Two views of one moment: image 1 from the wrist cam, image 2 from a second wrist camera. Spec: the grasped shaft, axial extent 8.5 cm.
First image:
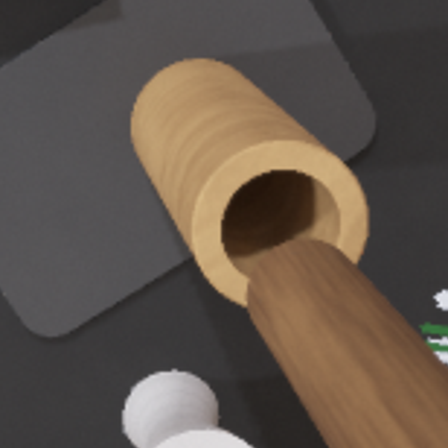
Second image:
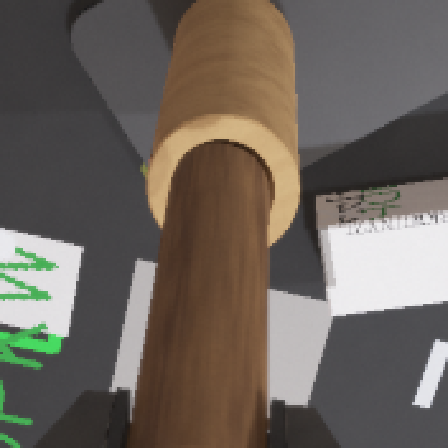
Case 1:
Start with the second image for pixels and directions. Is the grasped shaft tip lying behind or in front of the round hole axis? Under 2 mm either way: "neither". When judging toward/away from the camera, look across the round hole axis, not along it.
In front
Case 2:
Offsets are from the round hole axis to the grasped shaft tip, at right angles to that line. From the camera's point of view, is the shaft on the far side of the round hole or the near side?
The near side
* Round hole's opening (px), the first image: (280,228)
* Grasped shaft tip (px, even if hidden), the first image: (299,288)
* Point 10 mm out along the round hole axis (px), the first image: (296,247)
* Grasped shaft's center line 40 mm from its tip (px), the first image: (383,401)
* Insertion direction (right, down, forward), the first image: [0.01, -0.26, 0.96]
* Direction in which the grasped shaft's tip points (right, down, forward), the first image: [0.01, -0.26, 0.96]
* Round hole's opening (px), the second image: (223,190)
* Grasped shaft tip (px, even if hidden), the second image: (220,186)
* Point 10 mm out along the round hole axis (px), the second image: (221,215)
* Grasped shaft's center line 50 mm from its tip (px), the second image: (206,348)
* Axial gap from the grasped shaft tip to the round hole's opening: 11.3 mm
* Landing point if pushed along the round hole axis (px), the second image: (222,158)
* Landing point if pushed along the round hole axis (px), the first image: (281,264)
